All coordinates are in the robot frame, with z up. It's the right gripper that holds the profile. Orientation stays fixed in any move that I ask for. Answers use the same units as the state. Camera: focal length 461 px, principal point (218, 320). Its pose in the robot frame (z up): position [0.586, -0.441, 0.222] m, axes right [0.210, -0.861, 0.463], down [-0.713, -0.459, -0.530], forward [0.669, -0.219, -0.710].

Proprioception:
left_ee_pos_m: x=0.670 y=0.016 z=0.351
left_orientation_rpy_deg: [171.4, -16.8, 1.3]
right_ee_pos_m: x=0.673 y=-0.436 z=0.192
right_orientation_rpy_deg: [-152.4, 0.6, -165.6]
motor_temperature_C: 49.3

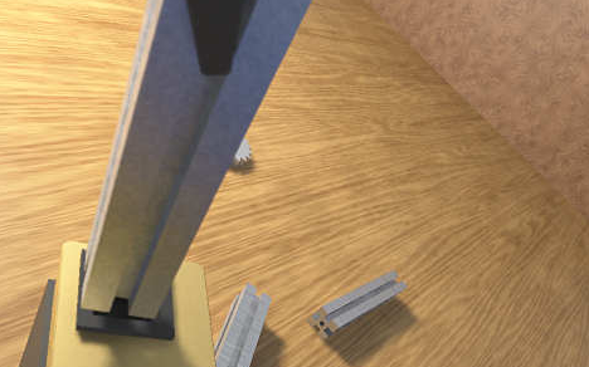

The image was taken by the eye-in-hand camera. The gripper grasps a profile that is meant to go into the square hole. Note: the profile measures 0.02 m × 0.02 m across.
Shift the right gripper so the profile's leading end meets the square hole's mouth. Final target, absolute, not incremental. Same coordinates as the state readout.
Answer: x=0.679 y=-0.439 z=0.184
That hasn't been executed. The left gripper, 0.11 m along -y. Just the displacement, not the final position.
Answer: x=0.000 y=-0.110 z=0.000
